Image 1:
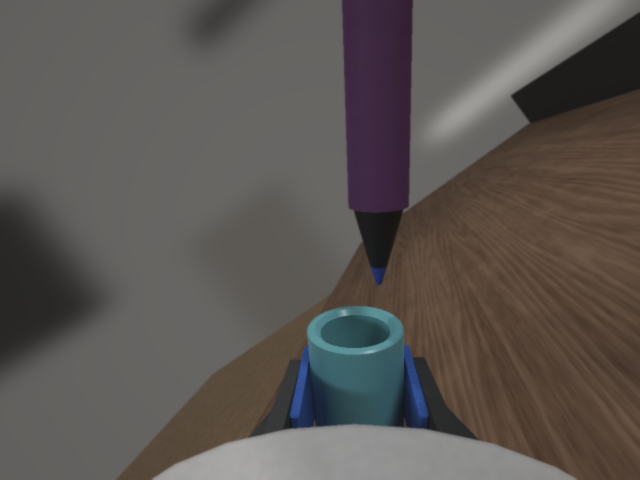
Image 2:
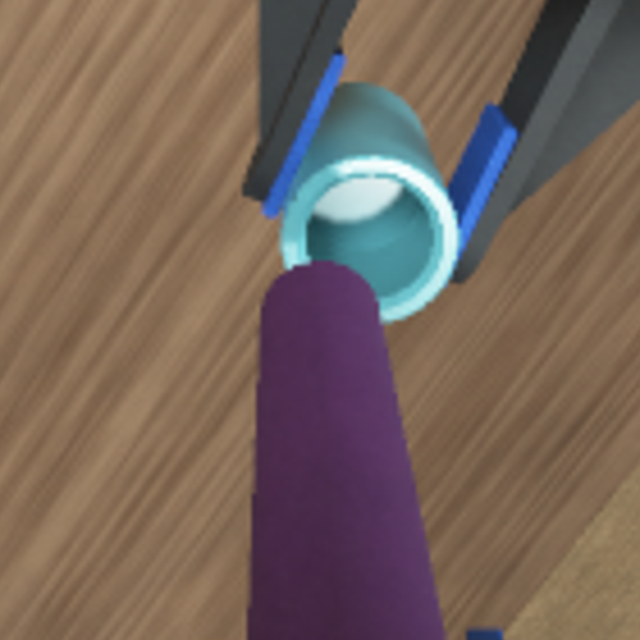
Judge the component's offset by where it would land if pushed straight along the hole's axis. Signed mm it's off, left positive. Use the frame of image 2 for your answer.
8.2 mm
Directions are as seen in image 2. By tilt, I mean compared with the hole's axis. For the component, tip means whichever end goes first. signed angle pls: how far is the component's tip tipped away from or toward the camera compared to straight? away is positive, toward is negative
+2°
